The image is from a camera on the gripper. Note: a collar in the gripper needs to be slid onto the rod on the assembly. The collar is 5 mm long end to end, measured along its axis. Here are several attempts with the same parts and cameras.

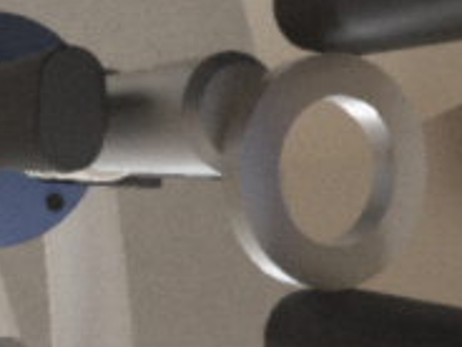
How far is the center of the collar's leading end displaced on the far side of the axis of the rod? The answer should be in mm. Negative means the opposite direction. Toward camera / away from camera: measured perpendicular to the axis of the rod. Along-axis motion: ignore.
12.3
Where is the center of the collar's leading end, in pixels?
(318, 170)

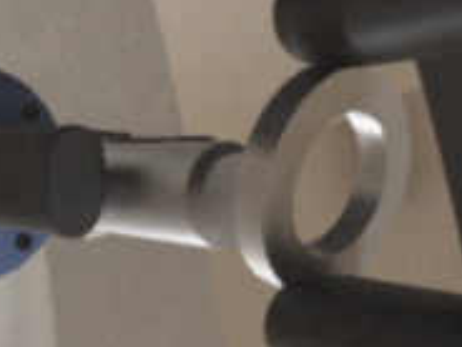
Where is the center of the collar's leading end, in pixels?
(314, 175)

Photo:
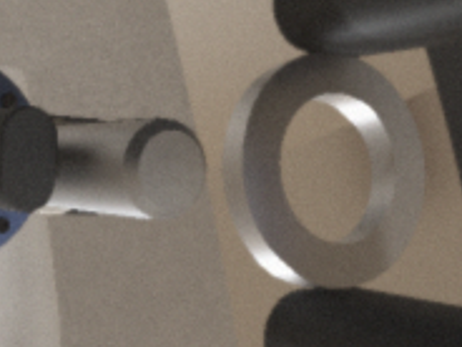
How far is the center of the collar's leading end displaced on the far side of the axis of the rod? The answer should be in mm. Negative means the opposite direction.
5.0
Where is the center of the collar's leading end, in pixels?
(318, 172)

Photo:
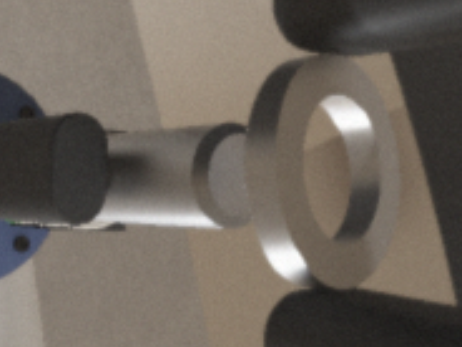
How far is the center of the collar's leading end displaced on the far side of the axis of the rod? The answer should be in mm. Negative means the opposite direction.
-2.4
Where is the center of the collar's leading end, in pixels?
(313, 172)

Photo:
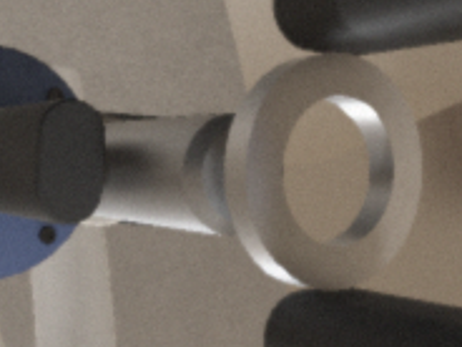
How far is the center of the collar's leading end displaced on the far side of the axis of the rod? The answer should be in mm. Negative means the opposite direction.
11.0
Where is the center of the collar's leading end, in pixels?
(317, 170)
